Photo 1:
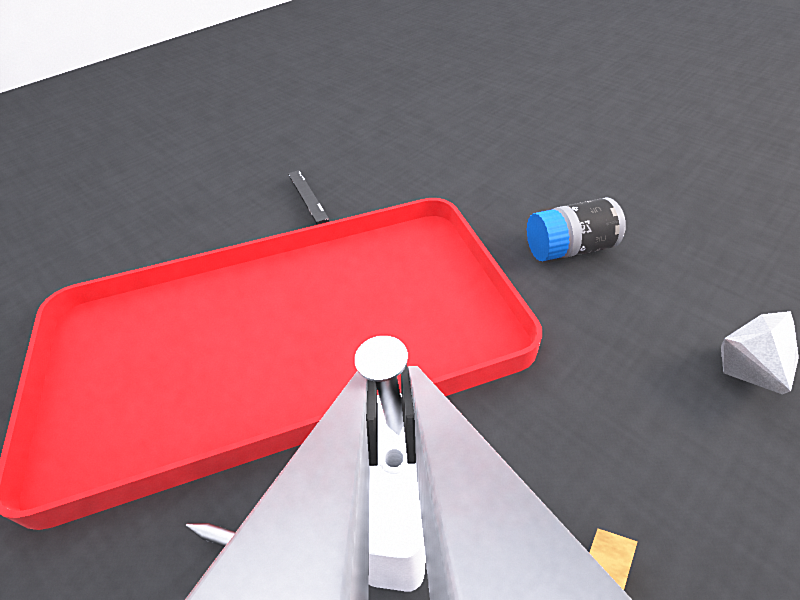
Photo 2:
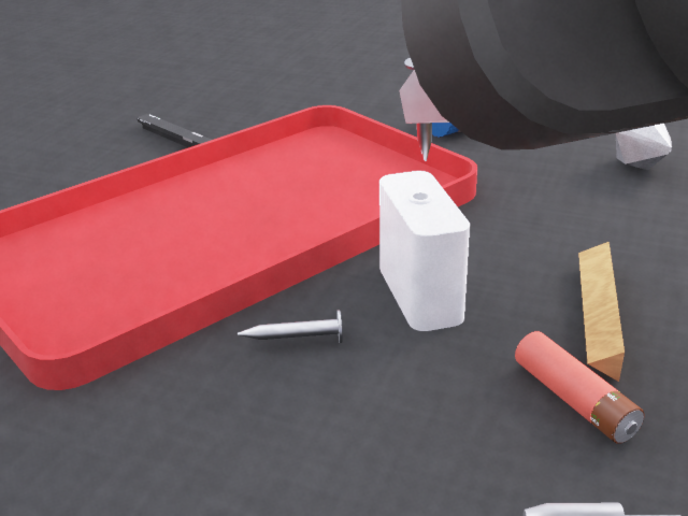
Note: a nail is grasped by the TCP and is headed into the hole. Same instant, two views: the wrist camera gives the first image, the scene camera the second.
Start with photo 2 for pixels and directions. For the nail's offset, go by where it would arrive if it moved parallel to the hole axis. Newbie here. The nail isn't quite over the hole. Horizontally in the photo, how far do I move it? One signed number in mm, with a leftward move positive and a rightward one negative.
+1.7 mm

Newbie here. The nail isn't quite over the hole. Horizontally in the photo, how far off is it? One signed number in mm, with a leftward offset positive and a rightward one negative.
-1.7 mm

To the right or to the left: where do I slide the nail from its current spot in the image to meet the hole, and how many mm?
To the left, 1.7 mm

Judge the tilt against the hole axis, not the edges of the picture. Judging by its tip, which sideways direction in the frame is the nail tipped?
Right

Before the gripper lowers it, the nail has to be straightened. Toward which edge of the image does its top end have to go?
Right

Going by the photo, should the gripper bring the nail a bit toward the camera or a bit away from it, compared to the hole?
A bit toward the camera, 1.8 mm.
